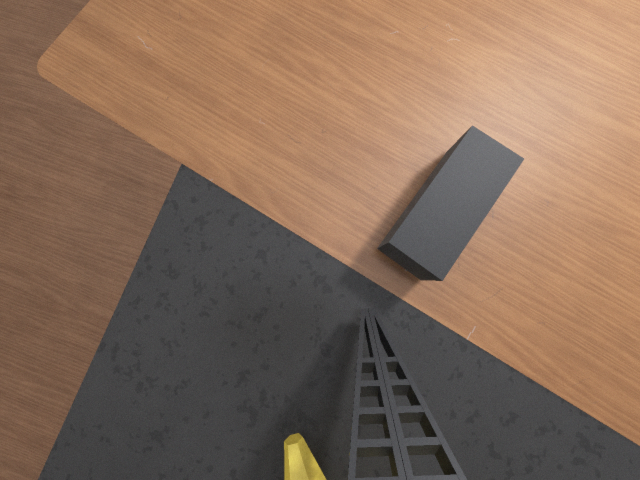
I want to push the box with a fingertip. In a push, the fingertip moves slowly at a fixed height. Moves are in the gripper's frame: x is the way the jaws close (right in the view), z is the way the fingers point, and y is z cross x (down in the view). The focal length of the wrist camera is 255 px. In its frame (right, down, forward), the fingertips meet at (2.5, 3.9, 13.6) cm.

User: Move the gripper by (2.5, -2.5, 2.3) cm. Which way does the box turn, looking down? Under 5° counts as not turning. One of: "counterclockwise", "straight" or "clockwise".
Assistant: straight
